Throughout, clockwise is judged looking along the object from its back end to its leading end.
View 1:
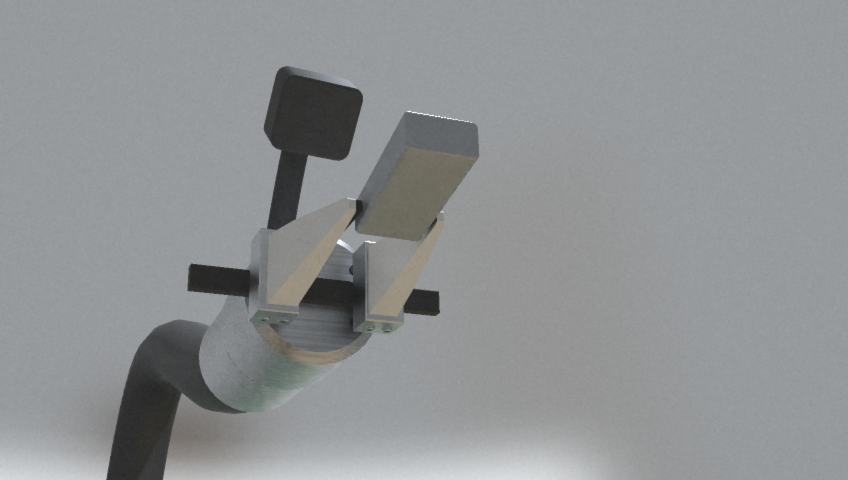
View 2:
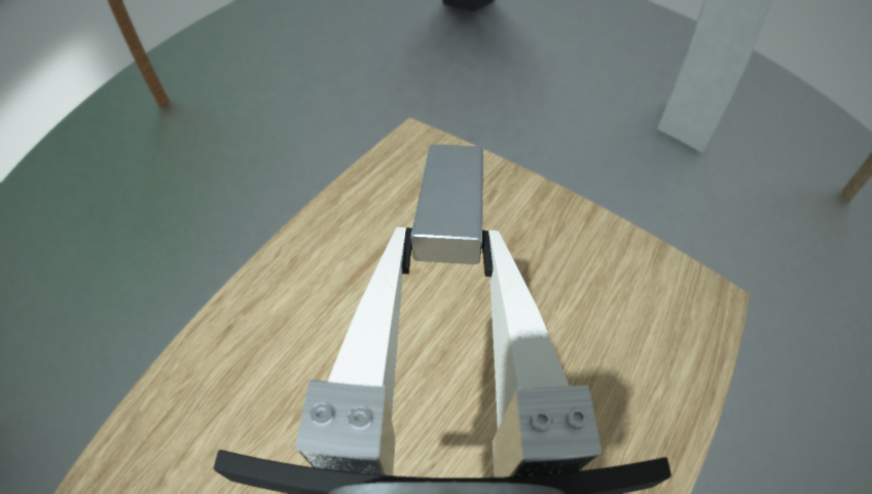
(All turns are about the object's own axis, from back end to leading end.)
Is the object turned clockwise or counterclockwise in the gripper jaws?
counterclockwise
